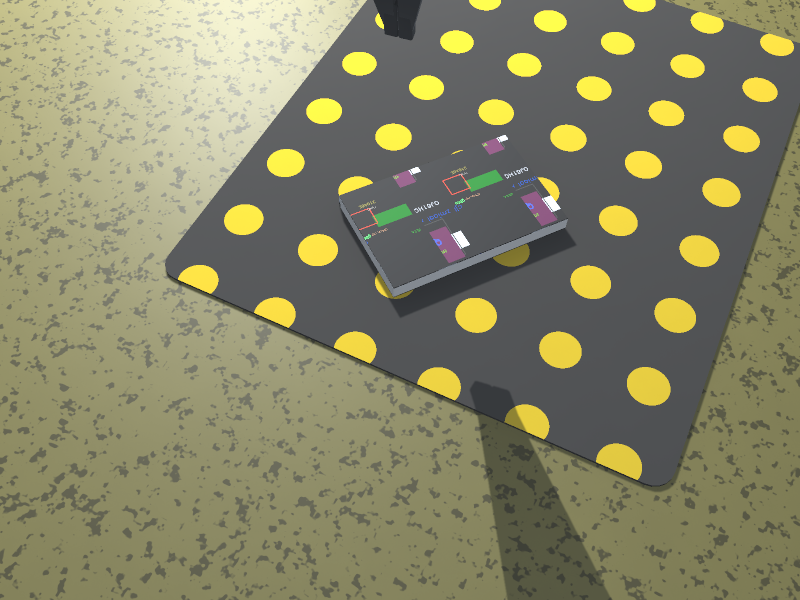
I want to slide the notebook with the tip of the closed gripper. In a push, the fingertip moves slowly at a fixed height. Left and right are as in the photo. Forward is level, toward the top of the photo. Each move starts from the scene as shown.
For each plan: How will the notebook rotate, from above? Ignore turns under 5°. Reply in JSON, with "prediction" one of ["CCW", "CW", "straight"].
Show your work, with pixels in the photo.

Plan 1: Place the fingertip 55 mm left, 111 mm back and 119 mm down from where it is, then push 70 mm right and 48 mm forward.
Center of mass: (452, 211)
Path: (312, 288) to (418, 231)
The line of the push goes through the center of mass.
That leaves almost no lever to turn it.
Answer: {"prediction": "straight"}

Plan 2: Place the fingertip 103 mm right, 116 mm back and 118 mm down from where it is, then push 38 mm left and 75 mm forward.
Center of mass: (452, 211)
Path: (553, 297) to (489, 207)
Looking along the push, its line passes 26 mm right of the center of mass.
Pushing on the right turns it counterclockwise.
Answer: {"prediction": "CCW"}
